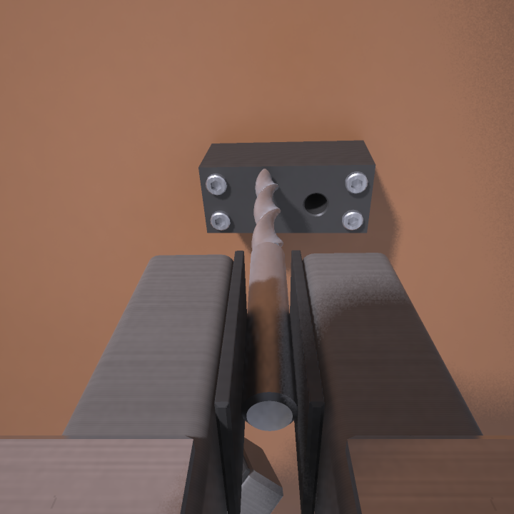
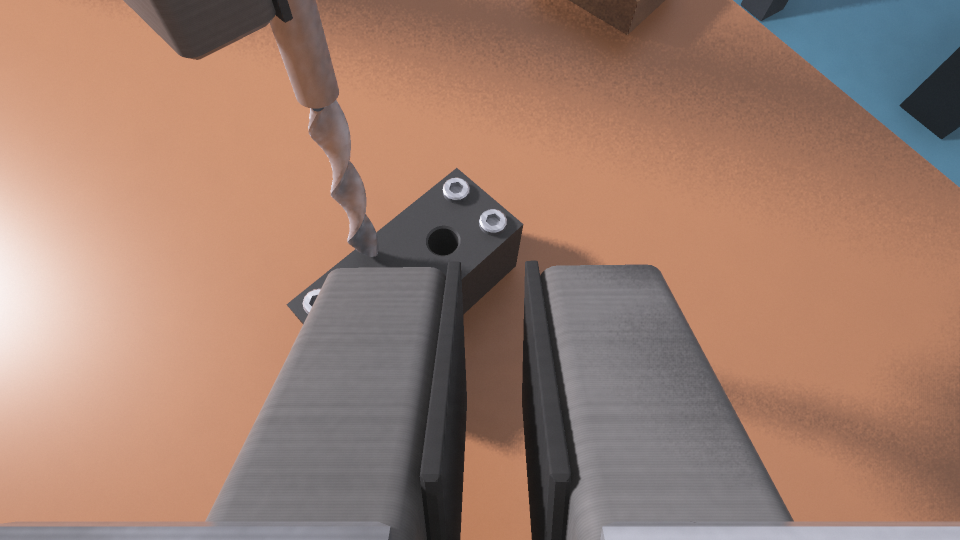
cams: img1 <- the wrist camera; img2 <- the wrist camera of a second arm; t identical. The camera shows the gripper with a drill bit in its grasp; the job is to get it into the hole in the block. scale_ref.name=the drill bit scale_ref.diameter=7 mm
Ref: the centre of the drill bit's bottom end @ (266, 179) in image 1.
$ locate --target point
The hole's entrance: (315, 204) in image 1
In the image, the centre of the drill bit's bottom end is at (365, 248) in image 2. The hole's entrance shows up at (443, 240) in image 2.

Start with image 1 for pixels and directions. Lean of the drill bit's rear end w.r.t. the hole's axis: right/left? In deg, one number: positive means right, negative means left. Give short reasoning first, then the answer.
Leading end at (266, 179)
50 mm back along its center line: (267, 261)
If it were straight, that would be at (253, 272)
The difference has a component of 14.8 px right
At about 4.85 px/mm, that's 14.8 / 4.85 = 3.1 mm
Its rear end leans asin(3.1 / 50) = 4° that way, so its leading end points left
Answer: 4
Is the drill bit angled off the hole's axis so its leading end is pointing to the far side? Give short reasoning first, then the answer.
Leading end at (266, 179)
50 mm back along its center line: (267, 261)
If it were straight, that would be at (253, 272)
The difference has a component of 11.1 px to the near side
At about 3.98 px/mm, that's 11.1 / 3.98 = 2.8 mm
Its rear end leans asin(2.8 / 50) = 3° that way, so its leading end points to the far side
Answer: yes
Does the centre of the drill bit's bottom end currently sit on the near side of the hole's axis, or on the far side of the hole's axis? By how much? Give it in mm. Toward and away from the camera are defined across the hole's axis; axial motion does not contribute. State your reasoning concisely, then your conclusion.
Image 1: leading end at (266, 179), hole at (315, 204)
Image 2: leading end at (365, 248), hole at (443, 240)
Let g be the gap along the axis, d the offset away from image 1's camera, and s the offset to the right in image 1
s ≈ -15.8 mm
In image 1 it looks -10.0 mm out along the axis: 0.44 g + 0.89 d + 0.12 s = -10.0
In image 2 it looks -0.3 mm out along the axis: 0.47 g - 0.69 d + 0.55 s = -0.3
Solving: g = 2.6 mm, d = -10.4 mm
Answer: 10.4 mm to the near side
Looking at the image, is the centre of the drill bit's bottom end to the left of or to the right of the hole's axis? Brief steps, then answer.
Leading end at (266, 179), hole at (315, 204)
Gap along the axis ≈ 2.8 mm
Pushed straight in, it lands at (267, 175)
Its miss has a component of 48.7 px left
Scale that way ≈ 3.07 px/mm
Offset = 48.7 / 3.07 = 15.9 mm
Answer: left
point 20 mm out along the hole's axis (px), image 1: (319, 235)
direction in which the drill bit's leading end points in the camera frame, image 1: [0.02, -0.51, 0.86]
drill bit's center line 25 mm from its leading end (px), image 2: (345, 183)
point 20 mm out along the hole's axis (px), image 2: (439, 197)
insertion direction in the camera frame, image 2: [-0.02, 0.42, 0.91]
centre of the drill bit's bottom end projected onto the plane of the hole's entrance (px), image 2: (367, 254)
